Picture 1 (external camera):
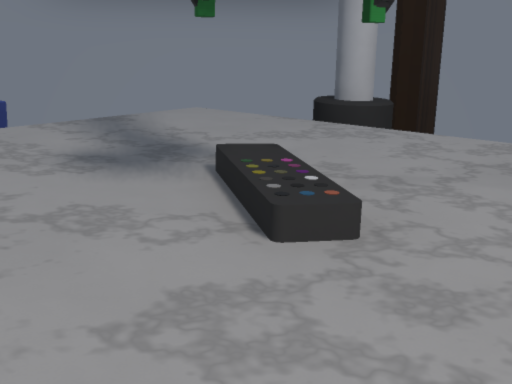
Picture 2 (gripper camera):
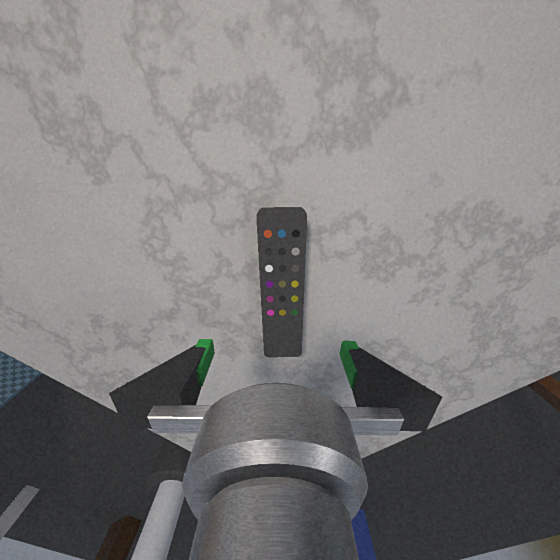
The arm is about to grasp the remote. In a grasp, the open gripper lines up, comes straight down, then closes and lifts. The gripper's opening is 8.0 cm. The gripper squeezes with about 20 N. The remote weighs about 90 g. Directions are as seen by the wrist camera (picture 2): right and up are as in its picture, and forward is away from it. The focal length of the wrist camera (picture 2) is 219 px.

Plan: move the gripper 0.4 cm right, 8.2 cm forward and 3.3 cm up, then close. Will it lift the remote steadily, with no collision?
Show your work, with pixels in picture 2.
Open fingertips: (242, 289) and (322, 290)
Their height above the table: 0.7 cm
Way in: clear.
The fingers overlap it by 1.0 cm from their tips.
Width at the pads: 4.2 cm
Once gripped, the pads press on it head-on.
Weight: about 90 g
Center of mass: (282, 291), 0.0 cm horizontally from the middle of where it's gripped
The pads can hold that.
Answer: Yes.

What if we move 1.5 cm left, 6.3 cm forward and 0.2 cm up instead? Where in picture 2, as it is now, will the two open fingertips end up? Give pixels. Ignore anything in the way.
(218, 323) and (304, 324)

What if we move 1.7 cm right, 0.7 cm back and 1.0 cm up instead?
(239, 332) and (372, 334)

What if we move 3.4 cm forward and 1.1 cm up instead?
(227, 318) and (328, 320)

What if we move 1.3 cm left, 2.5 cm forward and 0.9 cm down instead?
(207, 347) and (314, 349)
